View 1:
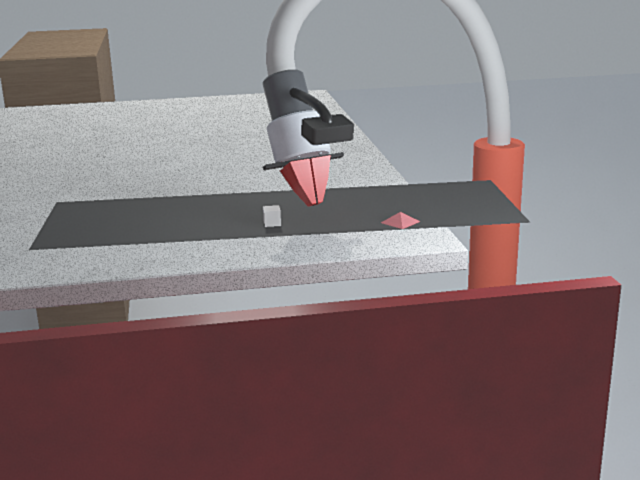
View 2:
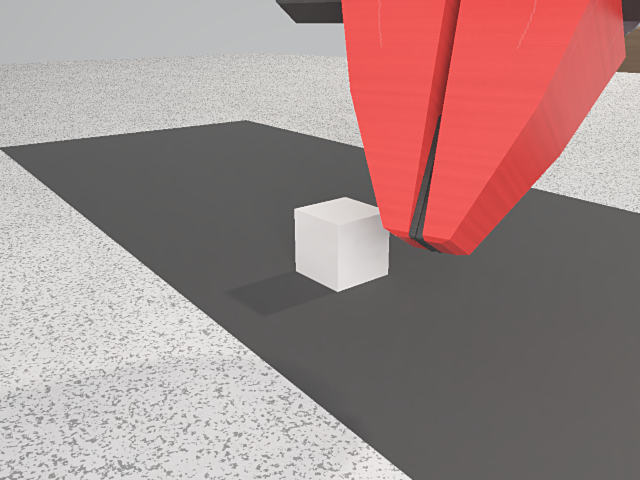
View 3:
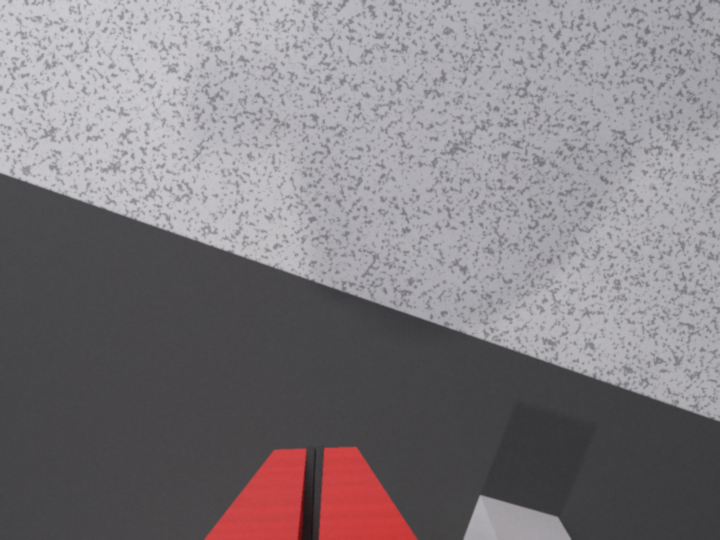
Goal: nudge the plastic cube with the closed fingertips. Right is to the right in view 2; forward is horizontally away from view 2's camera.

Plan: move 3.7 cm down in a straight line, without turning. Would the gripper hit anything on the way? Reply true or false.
true
